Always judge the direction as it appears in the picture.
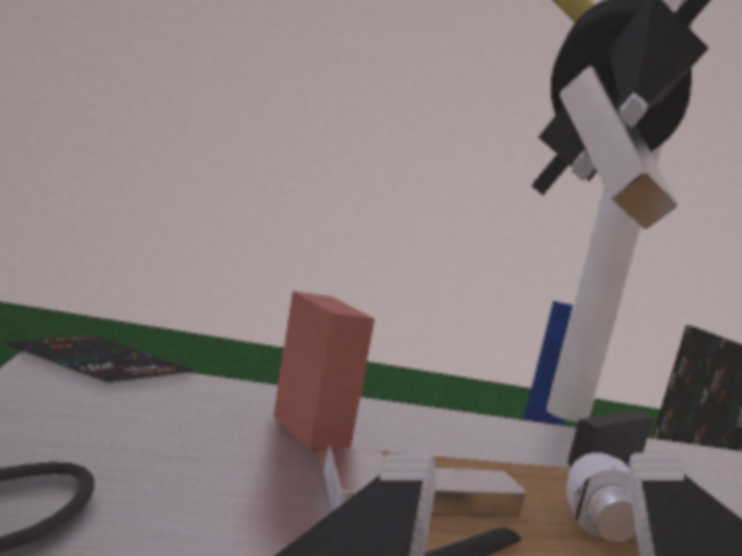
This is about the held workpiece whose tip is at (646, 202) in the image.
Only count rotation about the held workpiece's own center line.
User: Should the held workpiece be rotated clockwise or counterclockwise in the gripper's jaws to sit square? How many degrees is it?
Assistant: 13 degrees counterclockwise
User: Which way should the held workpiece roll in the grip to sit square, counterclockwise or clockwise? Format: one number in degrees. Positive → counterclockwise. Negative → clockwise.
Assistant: 13
